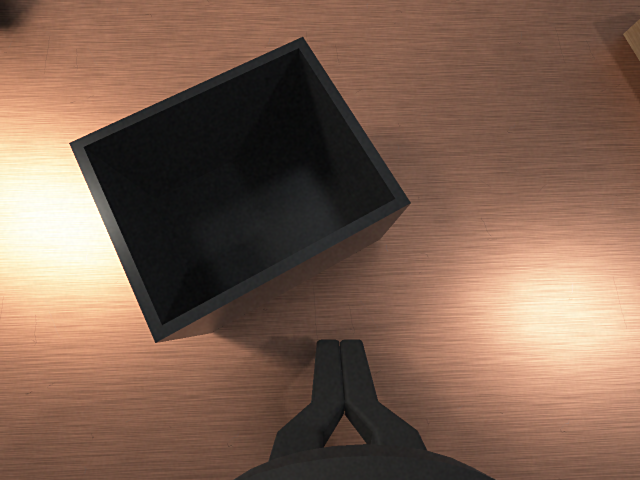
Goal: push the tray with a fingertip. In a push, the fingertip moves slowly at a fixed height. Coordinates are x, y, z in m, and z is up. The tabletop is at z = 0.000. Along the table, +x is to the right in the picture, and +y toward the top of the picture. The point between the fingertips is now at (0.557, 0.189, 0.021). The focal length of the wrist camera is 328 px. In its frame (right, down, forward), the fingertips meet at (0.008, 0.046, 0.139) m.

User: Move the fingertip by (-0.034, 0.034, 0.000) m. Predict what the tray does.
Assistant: It slides, and turns clockwise by about 10° (seen from above).

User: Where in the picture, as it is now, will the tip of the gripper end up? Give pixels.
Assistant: (261, 268)

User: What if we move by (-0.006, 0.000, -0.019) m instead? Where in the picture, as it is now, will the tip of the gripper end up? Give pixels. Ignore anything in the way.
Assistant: (324, 344)
